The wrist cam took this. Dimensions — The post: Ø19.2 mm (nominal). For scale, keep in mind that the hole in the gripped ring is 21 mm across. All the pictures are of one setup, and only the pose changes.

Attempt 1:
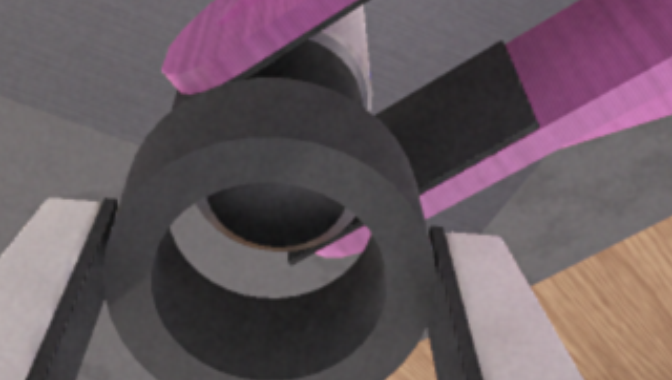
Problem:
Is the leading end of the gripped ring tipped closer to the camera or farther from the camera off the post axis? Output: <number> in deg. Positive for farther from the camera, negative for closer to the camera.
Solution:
2

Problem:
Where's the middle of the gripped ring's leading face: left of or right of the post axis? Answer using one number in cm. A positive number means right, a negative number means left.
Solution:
-0.04

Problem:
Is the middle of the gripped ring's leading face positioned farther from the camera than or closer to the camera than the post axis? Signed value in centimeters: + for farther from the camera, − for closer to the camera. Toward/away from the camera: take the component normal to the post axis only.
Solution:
0.06

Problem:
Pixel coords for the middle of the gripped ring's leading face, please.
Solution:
[270, 210]

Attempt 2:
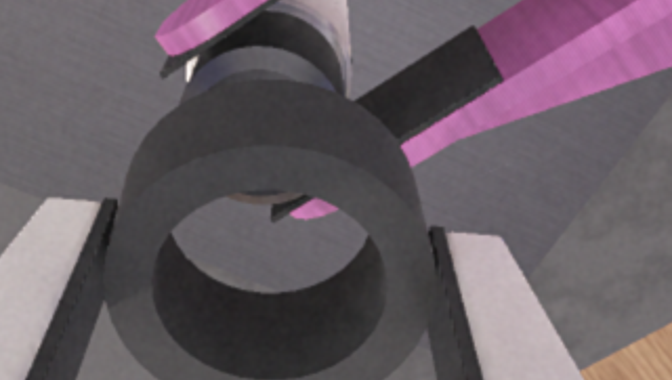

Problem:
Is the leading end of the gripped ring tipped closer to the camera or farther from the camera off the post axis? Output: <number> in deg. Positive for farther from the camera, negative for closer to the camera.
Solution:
-8

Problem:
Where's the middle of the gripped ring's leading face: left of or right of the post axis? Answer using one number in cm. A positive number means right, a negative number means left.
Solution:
0.23

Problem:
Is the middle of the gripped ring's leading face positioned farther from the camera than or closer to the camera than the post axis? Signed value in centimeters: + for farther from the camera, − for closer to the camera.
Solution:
0.31

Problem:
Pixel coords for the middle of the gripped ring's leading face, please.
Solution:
[269, 208]
